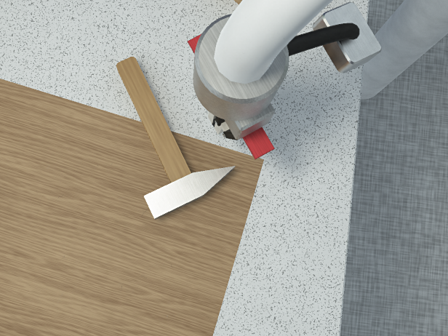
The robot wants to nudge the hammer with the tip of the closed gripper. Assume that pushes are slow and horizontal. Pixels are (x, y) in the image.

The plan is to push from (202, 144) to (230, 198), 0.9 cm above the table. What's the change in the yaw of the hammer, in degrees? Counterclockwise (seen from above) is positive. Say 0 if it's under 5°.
-40
